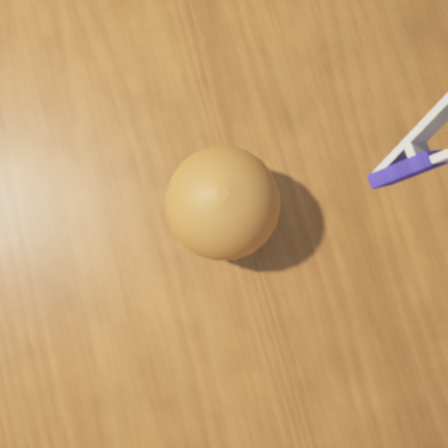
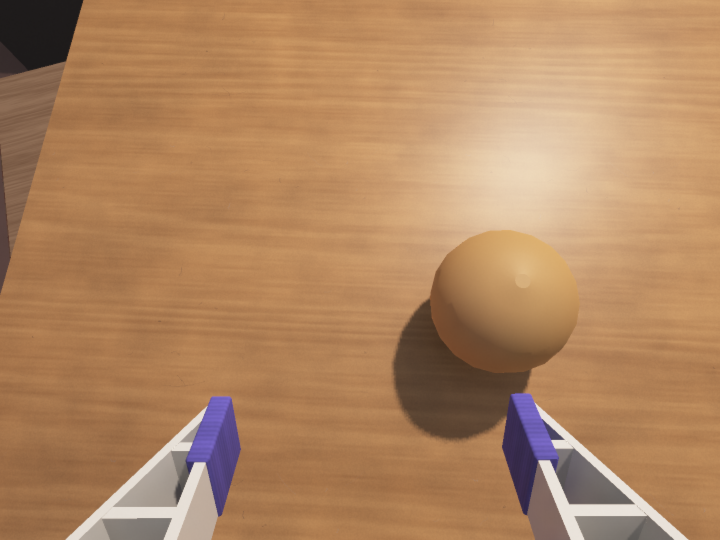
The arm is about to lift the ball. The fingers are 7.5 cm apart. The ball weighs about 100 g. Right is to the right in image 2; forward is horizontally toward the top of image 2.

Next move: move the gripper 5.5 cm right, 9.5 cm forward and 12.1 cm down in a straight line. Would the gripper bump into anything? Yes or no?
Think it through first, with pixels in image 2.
Path of the gripper's tip: (370, 422) to (465, 250)
Height above the table: 12.1 cm to 0.0 cm
After 7.3 cm, a finger hits the ball at (520, 333).
Answer: Yes
